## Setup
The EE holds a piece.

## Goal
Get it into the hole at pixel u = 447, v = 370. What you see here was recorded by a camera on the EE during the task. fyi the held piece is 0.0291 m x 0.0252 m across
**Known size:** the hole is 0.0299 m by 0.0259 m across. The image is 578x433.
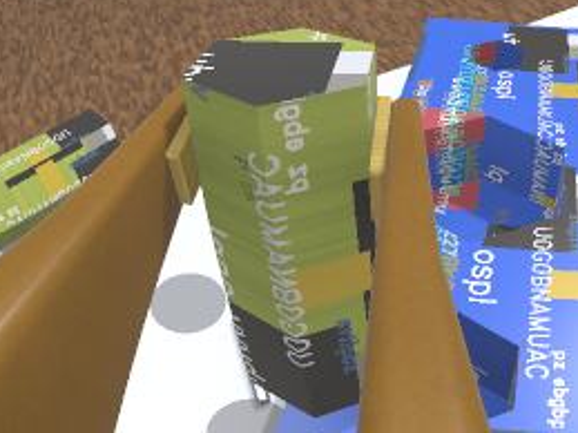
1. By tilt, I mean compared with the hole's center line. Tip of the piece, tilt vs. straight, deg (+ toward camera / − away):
10°

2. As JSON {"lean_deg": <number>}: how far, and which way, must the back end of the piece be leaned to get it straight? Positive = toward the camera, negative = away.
{"lean_deg": 10}

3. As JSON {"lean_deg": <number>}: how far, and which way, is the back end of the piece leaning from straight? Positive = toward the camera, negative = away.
{"lean_deg": -10}

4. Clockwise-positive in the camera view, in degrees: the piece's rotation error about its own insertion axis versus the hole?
-9°

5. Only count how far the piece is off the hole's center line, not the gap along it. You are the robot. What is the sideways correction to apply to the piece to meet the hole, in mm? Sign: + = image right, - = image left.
+22.6 mm

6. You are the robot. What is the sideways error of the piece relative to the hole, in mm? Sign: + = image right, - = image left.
-22.6 mm

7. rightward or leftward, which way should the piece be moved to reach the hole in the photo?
rightward
